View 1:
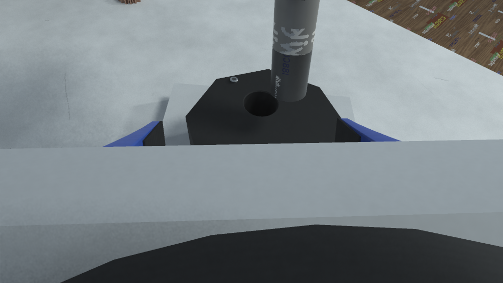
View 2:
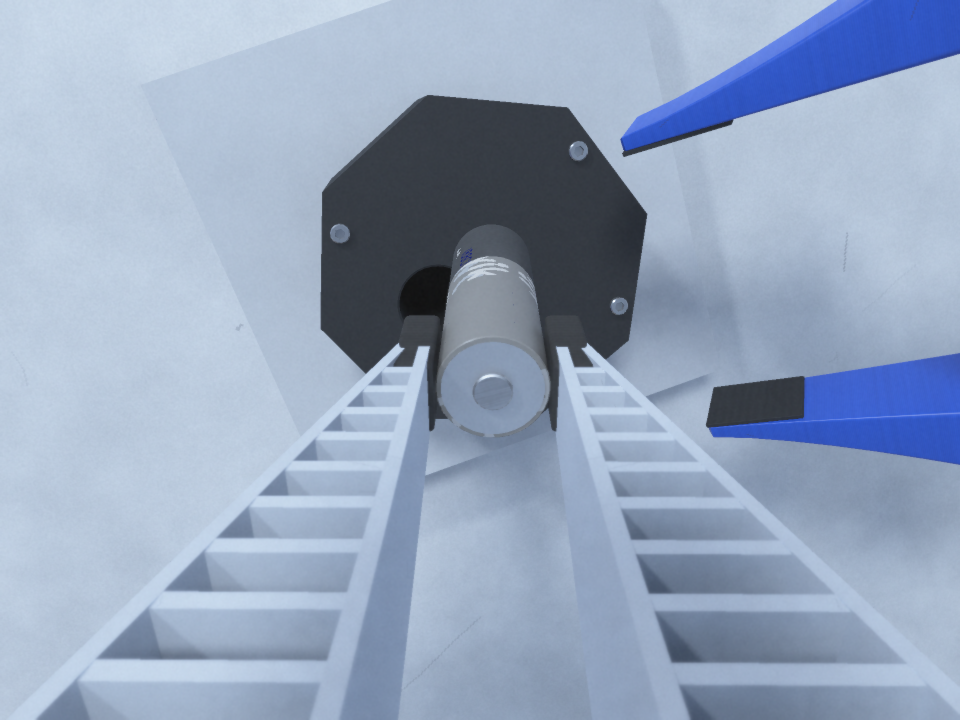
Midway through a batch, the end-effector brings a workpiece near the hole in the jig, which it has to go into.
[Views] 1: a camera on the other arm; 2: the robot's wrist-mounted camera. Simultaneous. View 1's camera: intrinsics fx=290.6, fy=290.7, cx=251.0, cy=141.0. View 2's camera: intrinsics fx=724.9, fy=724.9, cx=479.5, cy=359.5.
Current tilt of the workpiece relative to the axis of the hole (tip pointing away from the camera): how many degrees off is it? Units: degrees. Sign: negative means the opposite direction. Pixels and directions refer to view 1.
-10.0
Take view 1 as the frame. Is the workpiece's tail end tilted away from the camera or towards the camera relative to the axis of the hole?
away
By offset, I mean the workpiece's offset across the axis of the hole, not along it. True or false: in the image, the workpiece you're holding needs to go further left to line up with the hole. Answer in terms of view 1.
True
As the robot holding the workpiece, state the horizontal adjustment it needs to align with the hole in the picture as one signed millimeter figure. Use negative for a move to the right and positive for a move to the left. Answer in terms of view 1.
+13.9 mm
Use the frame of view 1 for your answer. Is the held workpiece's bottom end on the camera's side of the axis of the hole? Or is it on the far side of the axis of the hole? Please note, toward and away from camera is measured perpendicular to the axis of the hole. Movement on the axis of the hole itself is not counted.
camera's side
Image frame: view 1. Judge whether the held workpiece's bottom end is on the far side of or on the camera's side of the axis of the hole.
camera's side
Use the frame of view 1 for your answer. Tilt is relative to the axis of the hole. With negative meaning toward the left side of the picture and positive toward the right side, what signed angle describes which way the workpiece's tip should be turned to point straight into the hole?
-5.7°
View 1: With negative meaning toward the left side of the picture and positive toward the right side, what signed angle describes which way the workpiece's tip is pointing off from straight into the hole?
+5.7°
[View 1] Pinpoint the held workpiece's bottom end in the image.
[288, 92]
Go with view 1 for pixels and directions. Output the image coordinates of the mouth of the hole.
[260, 103]
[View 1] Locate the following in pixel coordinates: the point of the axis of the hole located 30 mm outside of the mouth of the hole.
[265, 63]
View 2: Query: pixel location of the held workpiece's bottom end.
[491, 261]
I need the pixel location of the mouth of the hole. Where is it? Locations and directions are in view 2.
[437, 304]
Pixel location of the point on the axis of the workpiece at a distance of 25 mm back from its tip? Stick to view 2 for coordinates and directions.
[491, 299]
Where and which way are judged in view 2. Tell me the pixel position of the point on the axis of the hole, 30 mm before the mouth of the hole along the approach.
[448, 334]
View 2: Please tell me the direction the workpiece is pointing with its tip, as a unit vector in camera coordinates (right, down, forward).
[0.01, -0.43, 0.90]
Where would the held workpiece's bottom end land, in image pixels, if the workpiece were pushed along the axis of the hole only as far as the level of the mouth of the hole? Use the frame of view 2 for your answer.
[476, 244]
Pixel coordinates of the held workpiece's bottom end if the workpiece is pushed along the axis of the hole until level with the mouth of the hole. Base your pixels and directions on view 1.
[280, 123]
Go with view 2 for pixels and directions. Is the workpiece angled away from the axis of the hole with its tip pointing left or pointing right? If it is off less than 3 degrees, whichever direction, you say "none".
right
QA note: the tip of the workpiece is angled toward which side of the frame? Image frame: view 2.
Right
